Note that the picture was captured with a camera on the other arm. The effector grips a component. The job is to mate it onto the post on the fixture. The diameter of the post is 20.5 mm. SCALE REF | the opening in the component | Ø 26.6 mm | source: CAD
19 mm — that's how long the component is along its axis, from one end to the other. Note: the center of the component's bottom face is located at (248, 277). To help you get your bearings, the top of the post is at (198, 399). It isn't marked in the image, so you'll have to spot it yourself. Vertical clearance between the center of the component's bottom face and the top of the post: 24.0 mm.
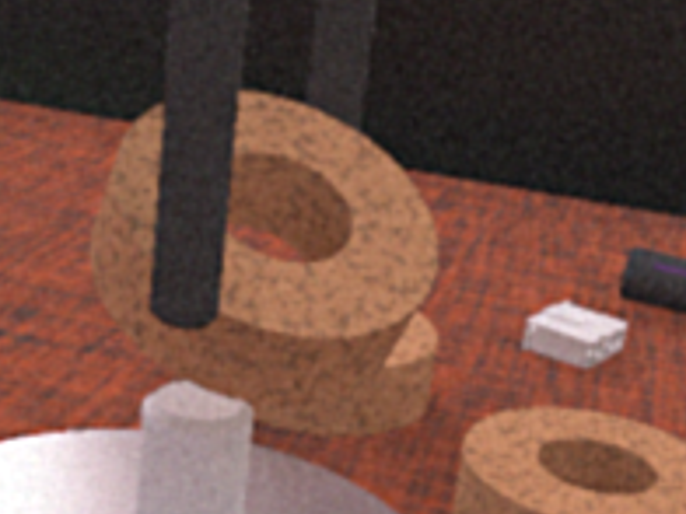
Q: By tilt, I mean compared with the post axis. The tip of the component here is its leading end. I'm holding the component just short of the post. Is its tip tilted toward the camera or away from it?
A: Away from the camera.

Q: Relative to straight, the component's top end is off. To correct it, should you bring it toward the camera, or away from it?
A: away

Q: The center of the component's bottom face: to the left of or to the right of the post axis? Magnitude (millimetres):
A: 7.0 mm right

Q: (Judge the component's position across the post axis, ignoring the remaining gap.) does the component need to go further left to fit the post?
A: yes

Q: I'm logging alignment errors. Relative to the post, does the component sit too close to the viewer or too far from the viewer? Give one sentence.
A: It sits too far from the viewer.

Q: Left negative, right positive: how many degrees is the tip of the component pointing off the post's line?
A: -13°

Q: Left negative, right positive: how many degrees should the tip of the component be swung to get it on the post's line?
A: 13°

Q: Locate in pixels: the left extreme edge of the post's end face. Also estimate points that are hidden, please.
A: (154, 395)

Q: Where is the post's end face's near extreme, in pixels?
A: (196, 418)

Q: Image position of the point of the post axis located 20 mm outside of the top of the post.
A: (208, 299)

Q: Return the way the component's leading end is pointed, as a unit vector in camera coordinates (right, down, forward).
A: [-0.32, 0.65, 0.69]

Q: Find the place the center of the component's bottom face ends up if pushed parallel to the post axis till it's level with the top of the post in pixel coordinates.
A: (236, 397)

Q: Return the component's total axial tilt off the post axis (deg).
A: 29
